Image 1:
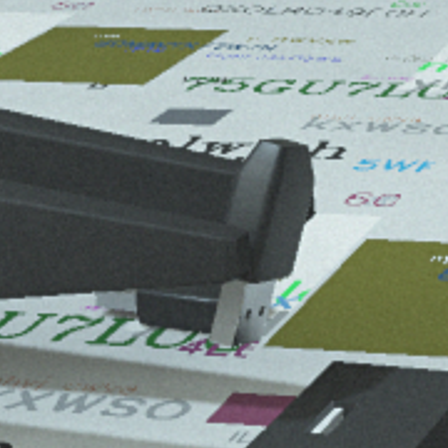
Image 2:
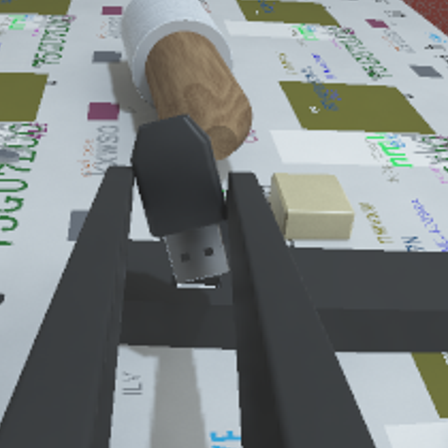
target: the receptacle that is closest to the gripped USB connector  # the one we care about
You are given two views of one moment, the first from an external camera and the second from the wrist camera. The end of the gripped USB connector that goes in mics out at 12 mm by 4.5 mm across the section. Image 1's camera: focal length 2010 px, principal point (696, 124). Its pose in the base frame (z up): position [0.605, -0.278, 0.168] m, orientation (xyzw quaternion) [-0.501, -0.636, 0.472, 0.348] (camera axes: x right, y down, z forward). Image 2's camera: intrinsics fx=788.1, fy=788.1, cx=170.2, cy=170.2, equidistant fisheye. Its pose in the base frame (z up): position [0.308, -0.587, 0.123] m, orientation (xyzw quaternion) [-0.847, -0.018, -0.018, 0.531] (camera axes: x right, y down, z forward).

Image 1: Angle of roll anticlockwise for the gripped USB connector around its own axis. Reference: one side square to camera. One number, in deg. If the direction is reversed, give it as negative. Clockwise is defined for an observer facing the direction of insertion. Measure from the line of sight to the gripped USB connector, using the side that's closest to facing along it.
-23

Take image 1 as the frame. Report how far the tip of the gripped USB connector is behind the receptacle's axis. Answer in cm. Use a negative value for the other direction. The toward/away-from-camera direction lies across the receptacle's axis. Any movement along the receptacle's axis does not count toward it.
0.75

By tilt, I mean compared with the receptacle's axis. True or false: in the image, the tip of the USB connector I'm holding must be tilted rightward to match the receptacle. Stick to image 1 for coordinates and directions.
True

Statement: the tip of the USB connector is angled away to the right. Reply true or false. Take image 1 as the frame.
false

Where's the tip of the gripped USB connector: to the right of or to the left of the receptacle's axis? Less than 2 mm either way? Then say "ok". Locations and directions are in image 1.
Left

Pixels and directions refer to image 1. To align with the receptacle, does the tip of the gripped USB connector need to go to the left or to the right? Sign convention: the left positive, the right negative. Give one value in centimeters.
-1.48

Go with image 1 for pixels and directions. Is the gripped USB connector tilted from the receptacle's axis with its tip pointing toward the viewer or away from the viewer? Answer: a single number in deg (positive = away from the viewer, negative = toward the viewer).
-10

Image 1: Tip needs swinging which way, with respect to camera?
Away from the camera.

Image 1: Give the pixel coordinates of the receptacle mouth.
(331, 416)

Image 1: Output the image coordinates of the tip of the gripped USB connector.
(235, 340)

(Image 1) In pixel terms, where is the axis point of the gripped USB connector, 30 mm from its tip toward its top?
(276, 173)

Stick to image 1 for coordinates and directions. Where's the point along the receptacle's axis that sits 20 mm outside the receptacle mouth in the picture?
(321, 310)

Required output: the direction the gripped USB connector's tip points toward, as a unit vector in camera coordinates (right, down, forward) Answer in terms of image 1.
[-0.25, 0.96, 0.07]

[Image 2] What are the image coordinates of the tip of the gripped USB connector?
(203, 274)

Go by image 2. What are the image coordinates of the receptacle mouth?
(196, 281)

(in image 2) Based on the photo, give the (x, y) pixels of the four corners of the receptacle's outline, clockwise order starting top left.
(171, 275), (220, 277), (221, 288), (171, 286)

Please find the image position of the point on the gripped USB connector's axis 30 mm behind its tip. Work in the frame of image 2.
(169, 146)

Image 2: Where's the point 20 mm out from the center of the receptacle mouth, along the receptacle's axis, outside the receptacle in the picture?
(201, 211)

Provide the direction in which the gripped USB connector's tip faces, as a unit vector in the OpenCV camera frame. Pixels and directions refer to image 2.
[0.25, 0.94, 0.22]

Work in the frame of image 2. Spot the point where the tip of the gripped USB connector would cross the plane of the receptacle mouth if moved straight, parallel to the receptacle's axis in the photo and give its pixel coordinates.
(199, 321)

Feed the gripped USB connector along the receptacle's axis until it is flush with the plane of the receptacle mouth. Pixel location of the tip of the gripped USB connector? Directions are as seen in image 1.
(243, 409)

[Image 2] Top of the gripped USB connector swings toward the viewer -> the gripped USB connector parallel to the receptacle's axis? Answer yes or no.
Yes

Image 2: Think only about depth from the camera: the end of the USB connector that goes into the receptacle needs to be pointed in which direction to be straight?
Away from the camera
